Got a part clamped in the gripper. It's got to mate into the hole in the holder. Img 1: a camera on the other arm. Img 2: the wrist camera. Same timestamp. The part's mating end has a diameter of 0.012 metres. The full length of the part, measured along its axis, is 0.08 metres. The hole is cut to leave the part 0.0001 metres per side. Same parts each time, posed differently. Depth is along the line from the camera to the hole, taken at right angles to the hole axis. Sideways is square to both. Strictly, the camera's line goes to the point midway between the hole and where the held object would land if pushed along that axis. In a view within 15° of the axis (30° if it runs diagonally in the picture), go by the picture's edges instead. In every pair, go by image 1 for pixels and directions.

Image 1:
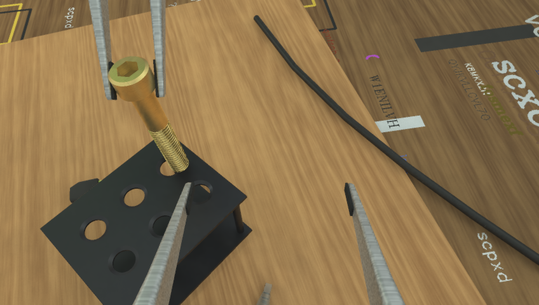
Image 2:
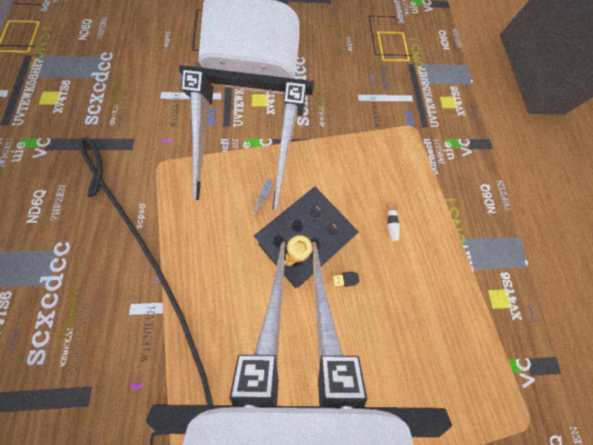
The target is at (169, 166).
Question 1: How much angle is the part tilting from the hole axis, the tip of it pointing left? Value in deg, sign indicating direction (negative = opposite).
-4
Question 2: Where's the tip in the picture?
(179, 164)
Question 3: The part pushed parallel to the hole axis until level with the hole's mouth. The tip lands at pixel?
(180, 164)

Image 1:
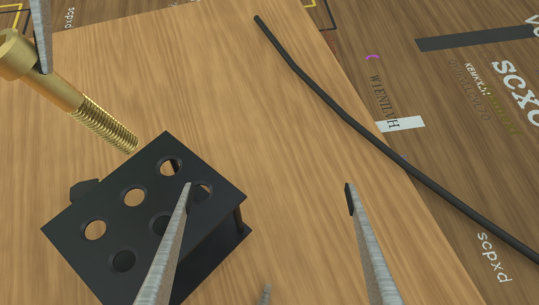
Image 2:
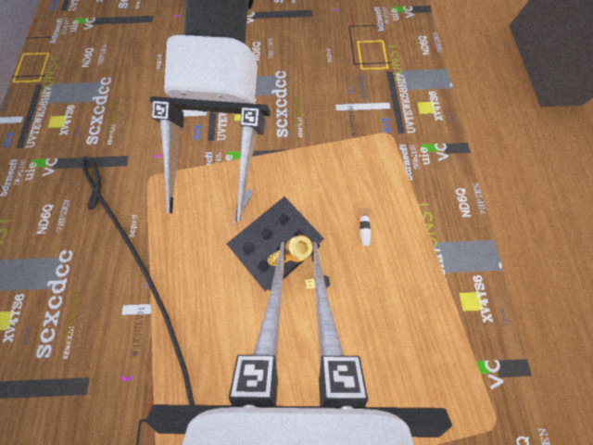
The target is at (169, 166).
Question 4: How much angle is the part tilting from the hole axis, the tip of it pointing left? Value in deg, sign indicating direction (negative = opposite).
-19
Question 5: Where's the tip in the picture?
(130, 145)
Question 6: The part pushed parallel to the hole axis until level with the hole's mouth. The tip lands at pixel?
(145, 172)

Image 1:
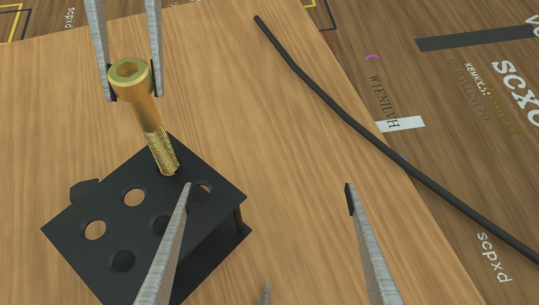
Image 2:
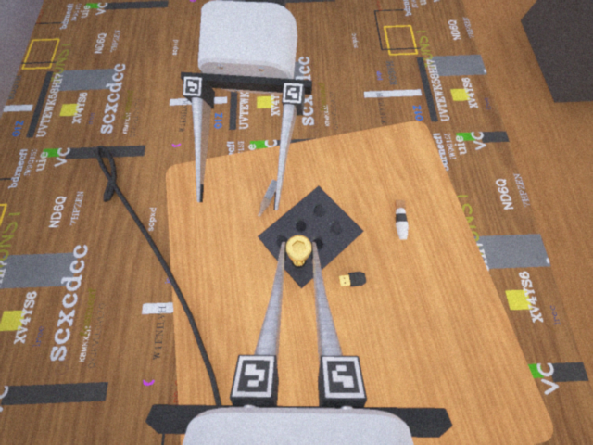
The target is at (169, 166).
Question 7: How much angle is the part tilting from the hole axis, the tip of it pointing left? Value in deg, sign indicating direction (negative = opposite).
0
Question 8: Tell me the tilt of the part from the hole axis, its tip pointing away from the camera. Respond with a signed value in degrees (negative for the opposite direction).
0
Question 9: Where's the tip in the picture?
(169, 166)
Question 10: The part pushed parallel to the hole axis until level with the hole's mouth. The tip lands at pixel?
(169, 166)

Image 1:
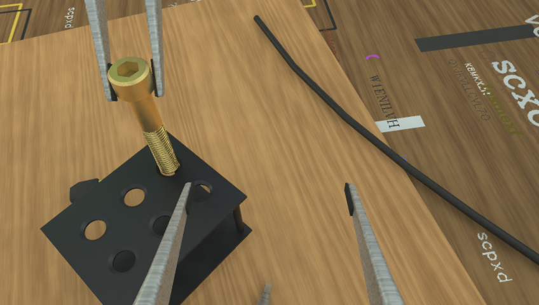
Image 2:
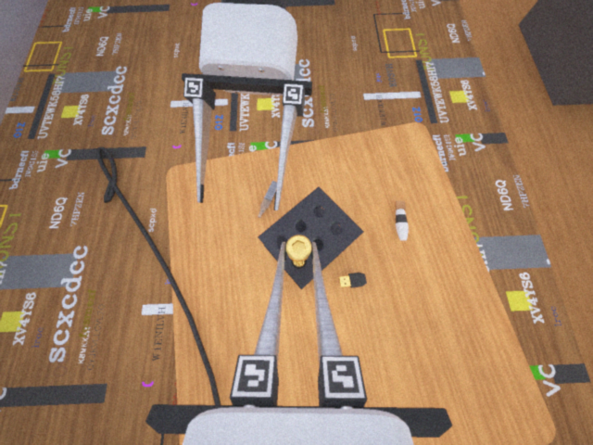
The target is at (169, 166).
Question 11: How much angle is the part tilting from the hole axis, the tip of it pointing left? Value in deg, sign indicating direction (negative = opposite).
0
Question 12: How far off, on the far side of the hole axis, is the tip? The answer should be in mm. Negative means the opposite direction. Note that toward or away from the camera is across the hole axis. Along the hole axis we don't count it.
0.0
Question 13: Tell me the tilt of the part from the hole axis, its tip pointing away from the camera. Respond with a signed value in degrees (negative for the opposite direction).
0
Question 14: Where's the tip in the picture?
(169, 166)
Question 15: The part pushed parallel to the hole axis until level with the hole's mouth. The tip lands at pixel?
(169, 166)

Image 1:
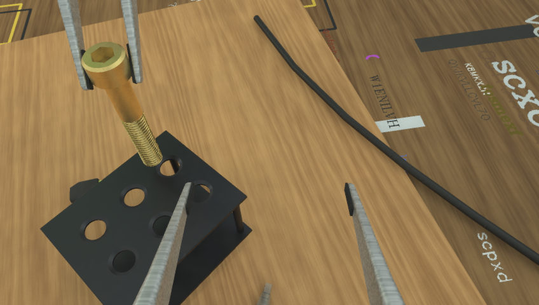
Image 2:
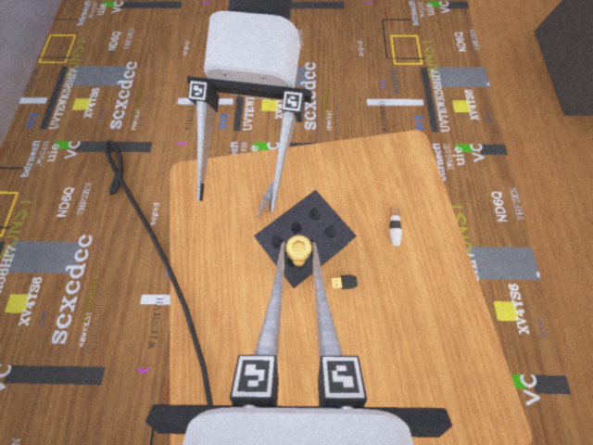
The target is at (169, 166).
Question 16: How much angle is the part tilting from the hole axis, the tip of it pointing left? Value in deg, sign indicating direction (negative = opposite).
0
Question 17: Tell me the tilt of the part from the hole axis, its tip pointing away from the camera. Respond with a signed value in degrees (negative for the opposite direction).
0
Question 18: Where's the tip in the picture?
(152, 158)
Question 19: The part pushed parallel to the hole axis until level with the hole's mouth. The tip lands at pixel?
(157, 167)
